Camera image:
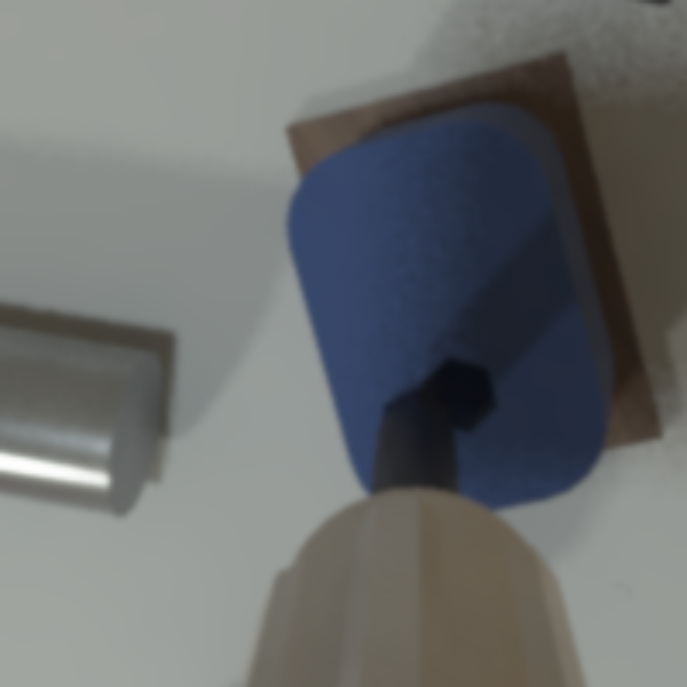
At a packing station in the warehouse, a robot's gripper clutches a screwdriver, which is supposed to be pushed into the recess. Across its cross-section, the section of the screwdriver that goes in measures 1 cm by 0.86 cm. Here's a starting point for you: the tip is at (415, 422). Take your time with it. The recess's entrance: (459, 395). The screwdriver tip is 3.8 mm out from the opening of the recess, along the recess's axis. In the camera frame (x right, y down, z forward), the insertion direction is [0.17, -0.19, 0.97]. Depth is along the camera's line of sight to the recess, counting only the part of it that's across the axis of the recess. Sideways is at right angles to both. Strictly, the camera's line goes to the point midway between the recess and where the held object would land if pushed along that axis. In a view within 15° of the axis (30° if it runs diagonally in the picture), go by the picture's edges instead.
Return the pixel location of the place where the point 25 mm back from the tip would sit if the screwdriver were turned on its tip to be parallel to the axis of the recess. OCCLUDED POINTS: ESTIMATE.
(383, 481)
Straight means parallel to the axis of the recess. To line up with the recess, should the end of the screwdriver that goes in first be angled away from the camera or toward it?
toward
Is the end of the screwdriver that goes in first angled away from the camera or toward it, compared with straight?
away
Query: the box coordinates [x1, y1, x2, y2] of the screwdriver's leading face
[387, 392, 444, 452]
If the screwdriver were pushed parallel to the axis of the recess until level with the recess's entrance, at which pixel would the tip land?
(420, 415)
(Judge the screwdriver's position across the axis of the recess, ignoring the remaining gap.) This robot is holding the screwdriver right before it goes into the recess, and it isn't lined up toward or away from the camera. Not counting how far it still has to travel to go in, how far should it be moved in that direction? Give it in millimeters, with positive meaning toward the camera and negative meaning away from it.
+5.0 mm
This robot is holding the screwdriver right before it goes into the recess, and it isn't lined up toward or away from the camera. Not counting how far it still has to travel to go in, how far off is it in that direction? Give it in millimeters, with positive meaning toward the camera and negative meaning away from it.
-5.0 mm
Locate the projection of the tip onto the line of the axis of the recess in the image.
(455, 402)
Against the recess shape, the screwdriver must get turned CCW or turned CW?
CCW
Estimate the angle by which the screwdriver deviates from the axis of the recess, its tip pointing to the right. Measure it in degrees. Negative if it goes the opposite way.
-7
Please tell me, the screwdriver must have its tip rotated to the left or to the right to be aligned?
To the right.
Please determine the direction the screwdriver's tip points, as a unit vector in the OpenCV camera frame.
[0.02, -0.15, 0.99]
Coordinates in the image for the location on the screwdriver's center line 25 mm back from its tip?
(415, 473)
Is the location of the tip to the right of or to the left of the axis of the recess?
Left
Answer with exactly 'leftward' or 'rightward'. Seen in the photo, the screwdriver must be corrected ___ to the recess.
rightward
